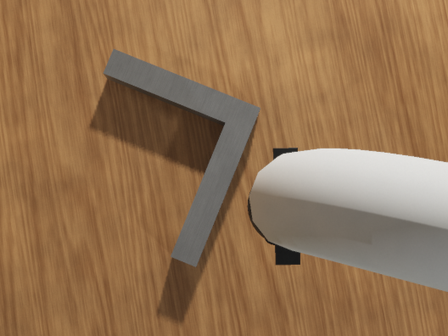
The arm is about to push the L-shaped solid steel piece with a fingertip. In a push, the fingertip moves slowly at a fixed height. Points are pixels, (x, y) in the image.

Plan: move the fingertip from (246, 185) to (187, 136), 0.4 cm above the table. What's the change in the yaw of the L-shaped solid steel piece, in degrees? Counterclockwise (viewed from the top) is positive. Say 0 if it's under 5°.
0
